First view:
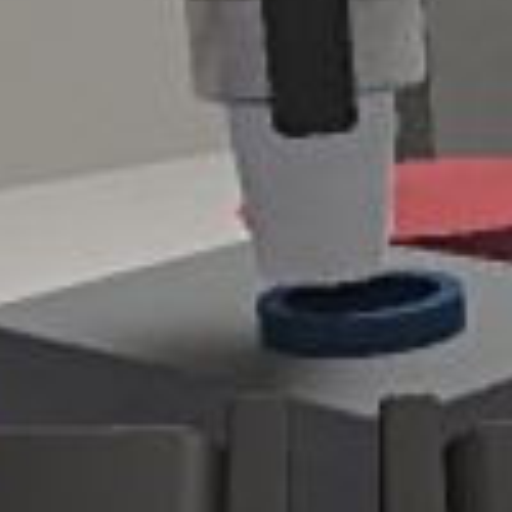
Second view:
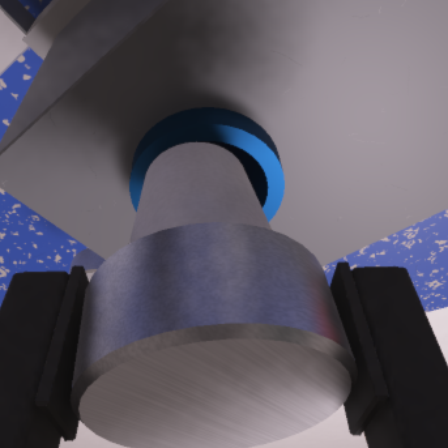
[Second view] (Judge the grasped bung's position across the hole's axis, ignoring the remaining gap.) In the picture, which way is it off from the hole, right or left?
left
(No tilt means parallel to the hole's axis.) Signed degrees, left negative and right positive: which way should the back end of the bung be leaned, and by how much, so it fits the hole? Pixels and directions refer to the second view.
-3°
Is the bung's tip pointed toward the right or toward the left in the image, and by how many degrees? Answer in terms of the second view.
Toward the left, 3°
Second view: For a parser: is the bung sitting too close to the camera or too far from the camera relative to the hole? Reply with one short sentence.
It is too close to the camera.
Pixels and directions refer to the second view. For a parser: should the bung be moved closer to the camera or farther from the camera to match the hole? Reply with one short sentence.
It should be moved farther from the camera.
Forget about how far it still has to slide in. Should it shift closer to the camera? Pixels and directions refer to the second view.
No
